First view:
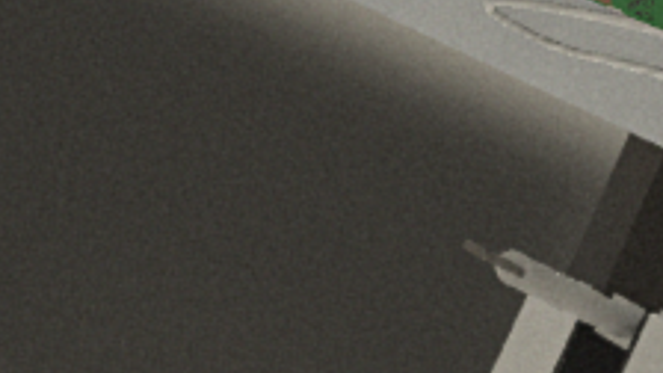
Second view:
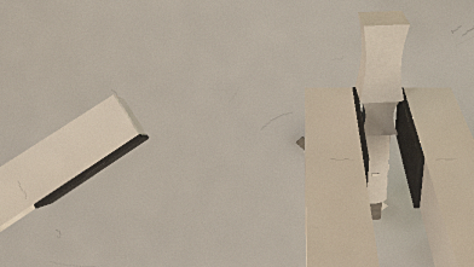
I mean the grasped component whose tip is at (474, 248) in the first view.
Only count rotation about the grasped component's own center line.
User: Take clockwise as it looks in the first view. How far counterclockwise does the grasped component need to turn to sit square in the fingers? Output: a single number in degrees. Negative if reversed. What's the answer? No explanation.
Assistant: 5
